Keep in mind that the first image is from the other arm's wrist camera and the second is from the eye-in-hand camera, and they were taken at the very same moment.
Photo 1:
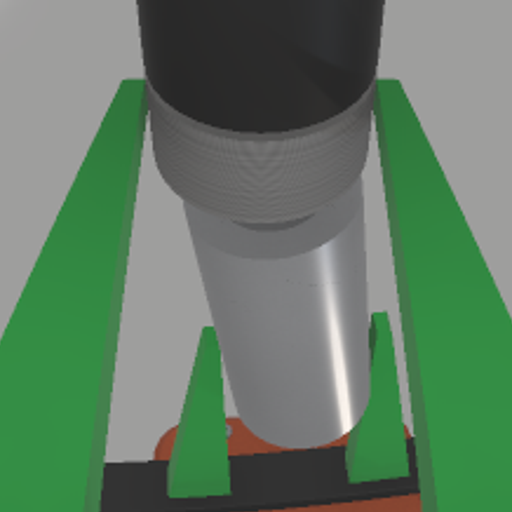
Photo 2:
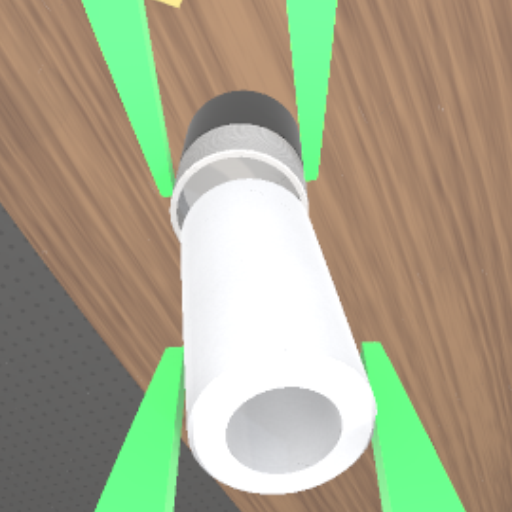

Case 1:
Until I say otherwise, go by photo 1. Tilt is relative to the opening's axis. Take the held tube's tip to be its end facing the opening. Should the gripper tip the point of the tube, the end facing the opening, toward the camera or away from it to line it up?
Toward the camera
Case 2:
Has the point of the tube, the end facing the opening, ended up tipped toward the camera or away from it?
Away from it
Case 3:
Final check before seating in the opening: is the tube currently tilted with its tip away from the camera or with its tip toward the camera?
It is tilted with its tip 2° away from the camera.
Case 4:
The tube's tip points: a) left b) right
a
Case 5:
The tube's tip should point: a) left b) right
b
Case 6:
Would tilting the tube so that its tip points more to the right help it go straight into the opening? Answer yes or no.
yes
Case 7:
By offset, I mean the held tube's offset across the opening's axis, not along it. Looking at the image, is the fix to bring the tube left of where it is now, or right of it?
The fix is to bring it left.
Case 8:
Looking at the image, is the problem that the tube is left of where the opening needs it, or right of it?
It's right of it.
